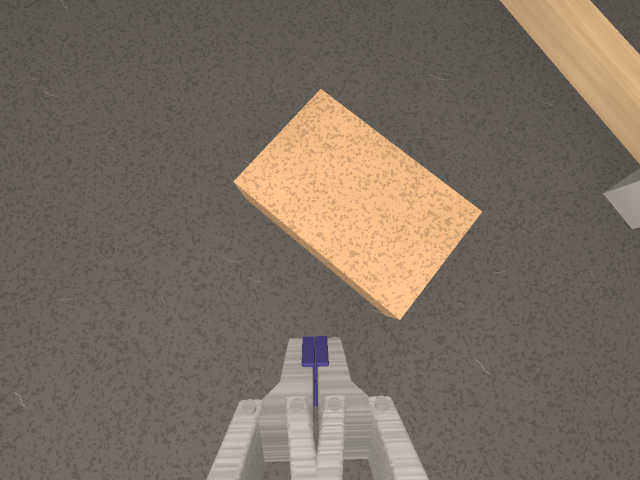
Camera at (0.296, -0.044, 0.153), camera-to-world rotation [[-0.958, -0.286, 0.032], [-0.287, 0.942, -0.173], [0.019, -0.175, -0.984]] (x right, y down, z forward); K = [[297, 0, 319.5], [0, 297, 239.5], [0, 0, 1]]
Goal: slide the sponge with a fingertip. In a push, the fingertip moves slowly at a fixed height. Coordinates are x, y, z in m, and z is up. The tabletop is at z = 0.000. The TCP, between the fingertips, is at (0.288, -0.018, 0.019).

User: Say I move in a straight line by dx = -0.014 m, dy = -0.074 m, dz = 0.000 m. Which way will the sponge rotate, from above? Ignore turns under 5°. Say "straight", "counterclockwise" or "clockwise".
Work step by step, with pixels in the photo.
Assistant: The push goes from (315, 357) to (390, 206).
In the photo, it goes mostly up.
The center of mass is at (353, 205). Projected to the push's height, it's at (355, 201).
The push's line passes right of the center of mass.
Pushing up, right of the center of mass, turns it counterclockwise.
Answer: counterclockwise

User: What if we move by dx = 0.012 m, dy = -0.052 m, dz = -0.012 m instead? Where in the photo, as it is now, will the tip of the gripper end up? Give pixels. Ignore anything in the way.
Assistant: (322, 240)

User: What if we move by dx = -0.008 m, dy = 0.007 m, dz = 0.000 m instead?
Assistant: (327, 380)

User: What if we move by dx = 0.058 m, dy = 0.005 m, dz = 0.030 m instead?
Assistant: (142, 340)
